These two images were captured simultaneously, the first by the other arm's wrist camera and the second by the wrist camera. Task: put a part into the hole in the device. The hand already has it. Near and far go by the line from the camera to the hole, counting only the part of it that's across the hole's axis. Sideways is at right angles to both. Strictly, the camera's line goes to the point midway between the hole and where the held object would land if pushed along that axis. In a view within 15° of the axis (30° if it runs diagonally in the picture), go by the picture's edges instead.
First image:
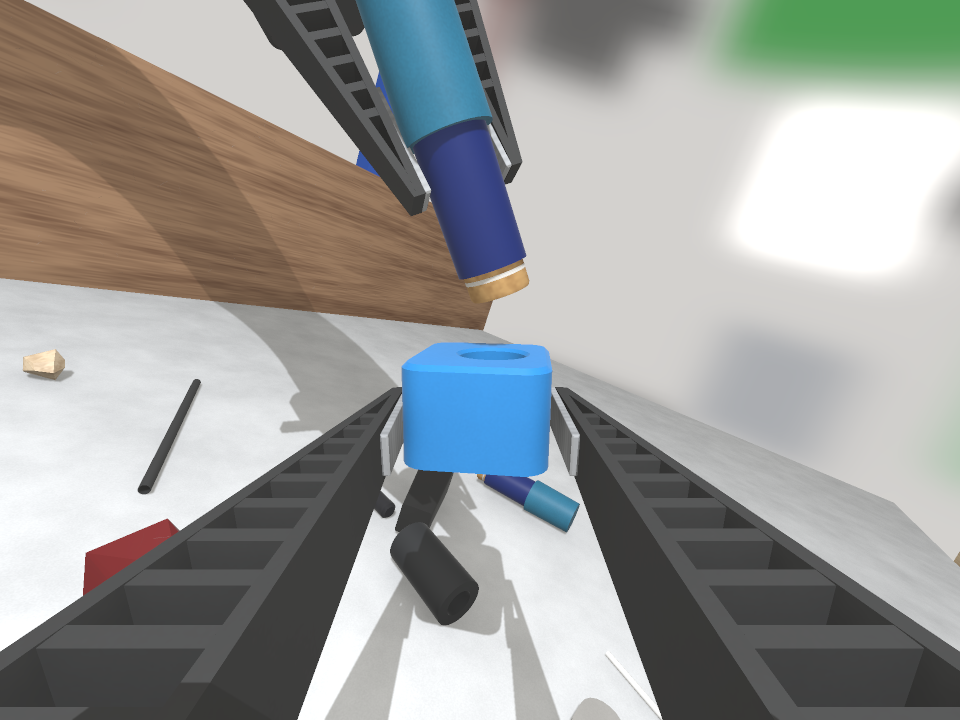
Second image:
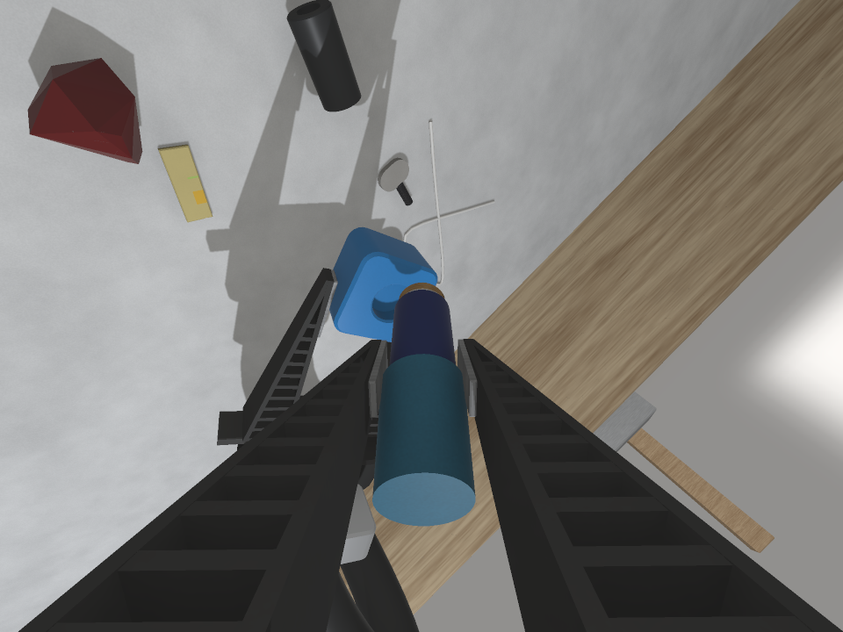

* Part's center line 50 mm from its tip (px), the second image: (422, 390)
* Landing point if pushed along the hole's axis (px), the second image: (408, 280)
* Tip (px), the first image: (500, 292)
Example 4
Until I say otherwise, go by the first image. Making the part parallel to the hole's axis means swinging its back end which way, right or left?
Right
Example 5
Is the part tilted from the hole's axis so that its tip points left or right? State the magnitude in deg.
Right, 19°
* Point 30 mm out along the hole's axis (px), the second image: (415, 343)
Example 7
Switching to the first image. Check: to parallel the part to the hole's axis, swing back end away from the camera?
Yes
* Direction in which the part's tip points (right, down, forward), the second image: [0.00, -0.59, 0.81]
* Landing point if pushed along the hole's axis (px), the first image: (499, 346)
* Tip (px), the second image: (421, 301)
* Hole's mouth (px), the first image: (492, 353)
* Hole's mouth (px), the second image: (393, 303)
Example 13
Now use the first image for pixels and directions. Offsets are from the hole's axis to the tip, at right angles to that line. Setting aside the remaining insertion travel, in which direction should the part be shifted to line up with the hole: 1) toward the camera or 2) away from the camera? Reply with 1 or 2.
1
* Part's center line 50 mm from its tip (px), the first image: (446, 128)
